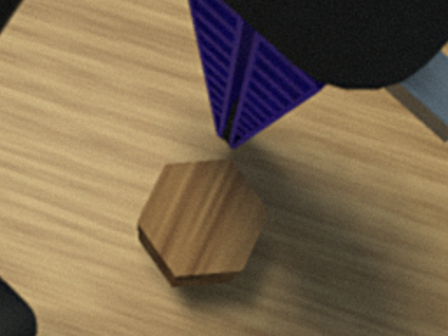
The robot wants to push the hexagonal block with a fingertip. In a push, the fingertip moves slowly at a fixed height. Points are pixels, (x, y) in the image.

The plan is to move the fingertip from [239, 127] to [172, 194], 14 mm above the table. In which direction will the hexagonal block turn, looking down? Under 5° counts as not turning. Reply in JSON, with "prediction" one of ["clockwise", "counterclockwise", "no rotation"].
{"prediction": "counterclockwise"}
